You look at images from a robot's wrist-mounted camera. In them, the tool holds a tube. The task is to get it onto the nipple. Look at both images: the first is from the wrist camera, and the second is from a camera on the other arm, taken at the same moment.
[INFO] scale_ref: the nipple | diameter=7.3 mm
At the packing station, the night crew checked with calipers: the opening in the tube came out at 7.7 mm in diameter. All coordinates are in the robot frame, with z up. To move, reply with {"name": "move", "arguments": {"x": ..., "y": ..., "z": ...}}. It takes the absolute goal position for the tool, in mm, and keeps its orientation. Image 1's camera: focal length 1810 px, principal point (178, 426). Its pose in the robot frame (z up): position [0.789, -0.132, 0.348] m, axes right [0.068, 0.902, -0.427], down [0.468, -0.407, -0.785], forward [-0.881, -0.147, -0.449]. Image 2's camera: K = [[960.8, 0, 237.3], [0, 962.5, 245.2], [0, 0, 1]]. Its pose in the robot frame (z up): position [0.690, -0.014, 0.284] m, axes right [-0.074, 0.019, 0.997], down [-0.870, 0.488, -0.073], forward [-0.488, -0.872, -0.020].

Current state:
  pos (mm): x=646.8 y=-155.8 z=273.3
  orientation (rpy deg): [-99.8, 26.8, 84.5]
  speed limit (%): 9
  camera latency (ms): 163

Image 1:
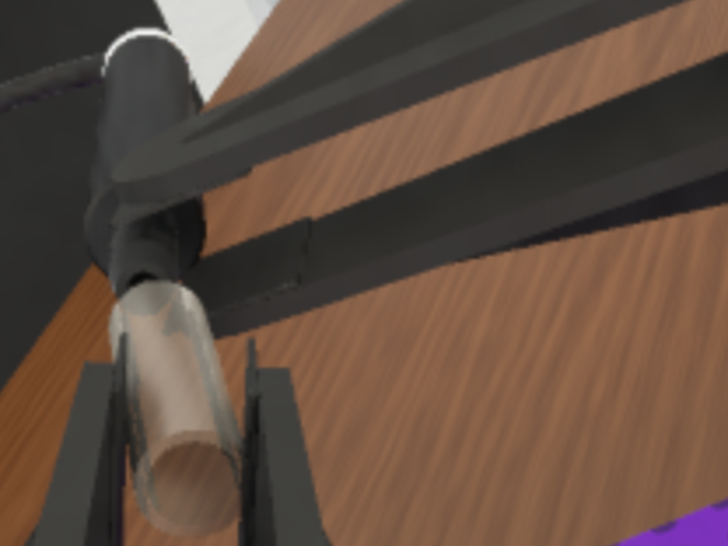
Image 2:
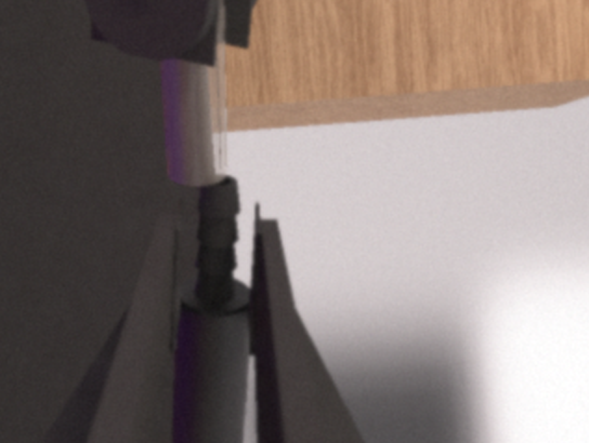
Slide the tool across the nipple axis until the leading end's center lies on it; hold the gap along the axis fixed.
{"name": "move", "arguments": {"x": 646.3, "y": -155.5, "z": 277.0}}
